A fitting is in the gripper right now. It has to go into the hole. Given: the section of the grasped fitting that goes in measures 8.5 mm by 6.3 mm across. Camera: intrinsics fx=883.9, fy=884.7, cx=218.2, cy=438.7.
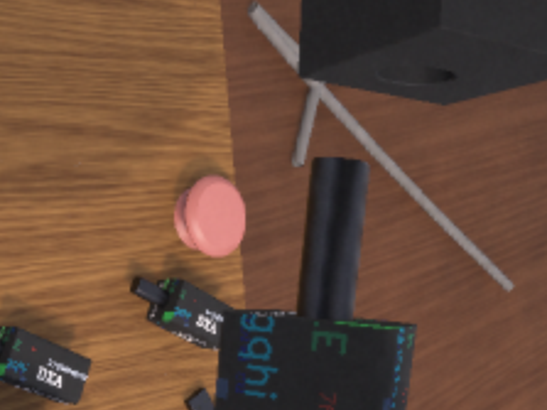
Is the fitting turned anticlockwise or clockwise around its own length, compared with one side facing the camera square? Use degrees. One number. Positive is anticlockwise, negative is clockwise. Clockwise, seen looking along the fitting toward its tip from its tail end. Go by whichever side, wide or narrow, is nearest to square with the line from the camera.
13

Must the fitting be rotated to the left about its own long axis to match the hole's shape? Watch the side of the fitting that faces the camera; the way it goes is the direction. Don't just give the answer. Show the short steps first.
Across its tip, its midline runs from (315, 161) to (367, 163)
Matched to the hole, that would run from (325, 163) to (357, 160)
So it's rolled about 41° to the right
Answer: Yes

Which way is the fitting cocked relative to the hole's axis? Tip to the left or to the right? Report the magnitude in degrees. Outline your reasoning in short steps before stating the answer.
Tip at (341, 162)
20 mm back along its center line: (321, 338)
If it were straight, that would be at (332, 339)
The difference has a component of 10.9 px to the left
At about 8.58 px/mm, that's 10.9 / 8.58 = 1.3 mm
Its tail end leans asin(1.3 / 20) = 4° that way, so its tip points to the right
Answer: 4° right

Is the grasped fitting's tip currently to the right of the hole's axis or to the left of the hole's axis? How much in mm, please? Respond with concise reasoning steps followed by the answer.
Tip at (341, 162), hole at (415, 76)
Gap along the axis ≈ 10.8 mm
Pushed straight in, it lands at (346, 62)
Its miss has a component of 70.6 px to the left
Scale that way ≈ 8.86 px/mm
Offset = 70.6 / 8.86 = 8.0 mm
Answer: 8.0 mm left

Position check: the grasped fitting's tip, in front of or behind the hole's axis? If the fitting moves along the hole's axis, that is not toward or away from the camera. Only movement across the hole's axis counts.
In front

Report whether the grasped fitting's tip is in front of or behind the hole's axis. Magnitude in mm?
6.5 mm in front
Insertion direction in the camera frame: [0.03, -0.99, -0.15]
